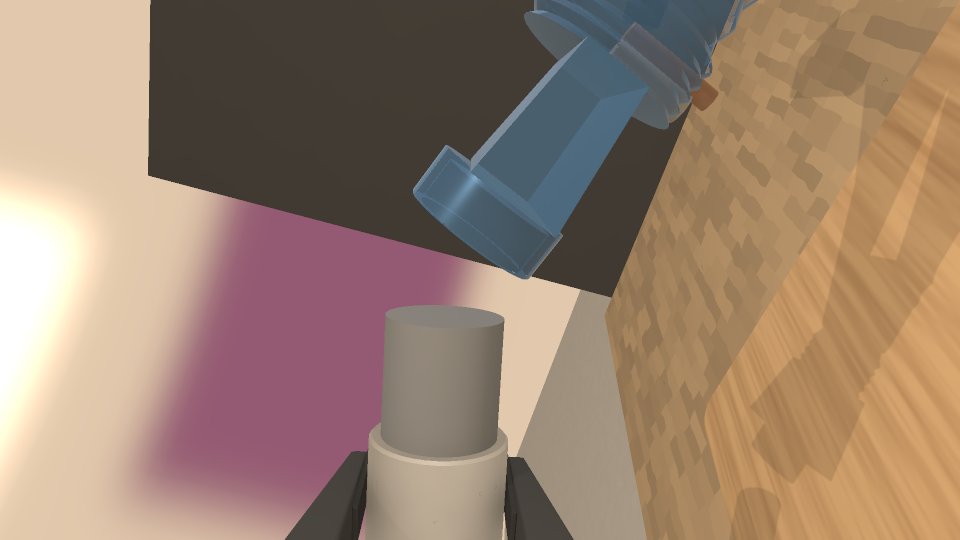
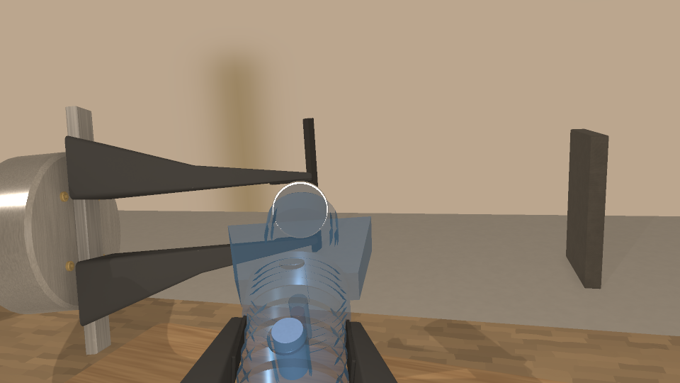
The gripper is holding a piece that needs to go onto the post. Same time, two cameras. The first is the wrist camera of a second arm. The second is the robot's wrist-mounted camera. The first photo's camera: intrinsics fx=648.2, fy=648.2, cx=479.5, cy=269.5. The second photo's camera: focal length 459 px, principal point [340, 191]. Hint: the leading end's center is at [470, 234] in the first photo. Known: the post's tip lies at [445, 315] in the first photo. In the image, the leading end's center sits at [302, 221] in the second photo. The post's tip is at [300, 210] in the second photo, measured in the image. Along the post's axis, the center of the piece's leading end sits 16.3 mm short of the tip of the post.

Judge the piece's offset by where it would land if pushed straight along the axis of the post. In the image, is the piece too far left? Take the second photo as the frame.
No
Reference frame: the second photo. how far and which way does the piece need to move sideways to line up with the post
1 mm left
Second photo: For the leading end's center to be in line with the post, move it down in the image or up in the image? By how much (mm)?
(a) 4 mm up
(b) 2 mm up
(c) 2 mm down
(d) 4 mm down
a
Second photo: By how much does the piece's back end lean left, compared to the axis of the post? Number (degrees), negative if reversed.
2
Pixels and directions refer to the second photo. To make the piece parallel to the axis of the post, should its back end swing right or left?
Right
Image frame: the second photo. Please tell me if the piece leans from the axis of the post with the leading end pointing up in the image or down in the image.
Up
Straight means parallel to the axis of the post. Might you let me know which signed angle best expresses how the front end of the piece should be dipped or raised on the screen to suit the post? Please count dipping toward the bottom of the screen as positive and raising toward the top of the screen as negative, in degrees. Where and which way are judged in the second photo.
+34°
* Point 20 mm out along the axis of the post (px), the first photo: [450, 214]
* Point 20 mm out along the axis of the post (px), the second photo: [300, 211]
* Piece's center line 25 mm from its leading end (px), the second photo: [300, 263]
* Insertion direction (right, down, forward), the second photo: [-0.09, 0.02, 1.00]
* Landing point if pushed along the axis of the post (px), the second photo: [302, 219]
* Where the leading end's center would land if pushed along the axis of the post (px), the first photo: [466, 316]
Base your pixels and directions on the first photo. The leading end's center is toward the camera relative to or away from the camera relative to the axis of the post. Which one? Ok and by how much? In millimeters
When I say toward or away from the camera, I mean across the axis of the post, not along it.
Away, 1 mm
